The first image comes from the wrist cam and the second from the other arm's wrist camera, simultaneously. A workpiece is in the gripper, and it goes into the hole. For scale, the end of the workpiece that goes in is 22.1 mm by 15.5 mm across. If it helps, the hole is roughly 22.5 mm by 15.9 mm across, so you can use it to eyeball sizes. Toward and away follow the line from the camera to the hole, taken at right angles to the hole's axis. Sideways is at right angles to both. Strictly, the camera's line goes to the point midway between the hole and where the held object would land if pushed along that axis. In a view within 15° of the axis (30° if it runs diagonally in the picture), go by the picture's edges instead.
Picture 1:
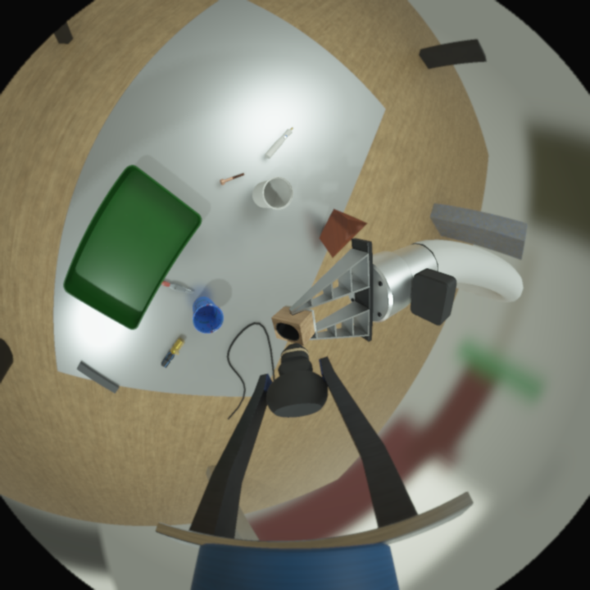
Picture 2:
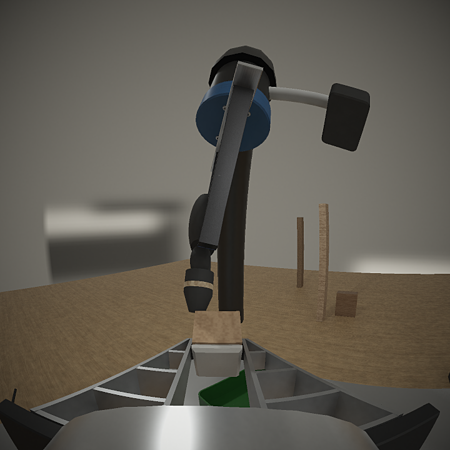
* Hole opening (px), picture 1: [287, 331]
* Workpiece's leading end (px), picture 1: [294, 347]
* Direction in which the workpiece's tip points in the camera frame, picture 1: [-0.04, -0.39, 0.92]
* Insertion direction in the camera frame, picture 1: [0.53, -0.46, 0.72]
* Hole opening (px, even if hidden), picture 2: [217, 327]
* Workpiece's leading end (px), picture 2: [196, 312]
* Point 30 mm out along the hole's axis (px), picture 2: [218, 290]
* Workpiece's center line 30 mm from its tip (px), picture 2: [201, 259]
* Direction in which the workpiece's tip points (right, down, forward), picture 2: [-0.05, 0.89, -0.46]
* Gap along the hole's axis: 4.5 mm
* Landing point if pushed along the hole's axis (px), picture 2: [196, 318]
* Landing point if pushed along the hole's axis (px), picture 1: [297, 344]
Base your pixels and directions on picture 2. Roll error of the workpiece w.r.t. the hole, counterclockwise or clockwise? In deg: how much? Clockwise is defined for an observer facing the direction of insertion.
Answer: Counterclockwise, 3 degrees
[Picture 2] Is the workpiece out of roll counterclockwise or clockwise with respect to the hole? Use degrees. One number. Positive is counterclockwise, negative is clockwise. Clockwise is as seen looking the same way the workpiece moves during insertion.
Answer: 3
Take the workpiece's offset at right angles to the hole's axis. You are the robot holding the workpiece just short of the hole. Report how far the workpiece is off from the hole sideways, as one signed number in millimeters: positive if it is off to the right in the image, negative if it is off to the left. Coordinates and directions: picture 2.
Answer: -11.6 mm
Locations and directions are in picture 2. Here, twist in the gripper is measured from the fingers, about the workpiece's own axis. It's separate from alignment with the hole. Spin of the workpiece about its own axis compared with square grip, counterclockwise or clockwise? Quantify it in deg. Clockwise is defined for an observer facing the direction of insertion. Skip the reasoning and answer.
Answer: Clockwise, 8 degrees
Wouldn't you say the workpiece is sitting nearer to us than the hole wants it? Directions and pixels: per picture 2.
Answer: Yes
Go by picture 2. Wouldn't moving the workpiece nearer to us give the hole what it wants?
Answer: No
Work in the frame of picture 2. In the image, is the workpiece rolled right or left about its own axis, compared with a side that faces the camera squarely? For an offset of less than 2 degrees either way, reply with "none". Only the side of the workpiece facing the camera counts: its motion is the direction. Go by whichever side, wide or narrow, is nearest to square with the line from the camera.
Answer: Left
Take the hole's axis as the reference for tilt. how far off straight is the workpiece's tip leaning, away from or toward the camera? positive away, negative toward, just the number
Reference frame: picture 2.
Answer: +35°
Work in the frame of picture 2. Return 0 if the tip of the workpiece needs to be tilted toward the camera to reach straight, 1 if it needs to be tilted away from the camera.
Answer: 0
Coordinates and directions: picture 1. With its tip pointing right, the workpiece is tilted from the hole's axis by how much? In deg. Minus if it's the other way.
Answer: -23
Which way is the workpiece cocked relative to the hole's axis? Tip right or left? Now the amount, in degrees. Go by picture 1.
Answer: Left, 23 degrees
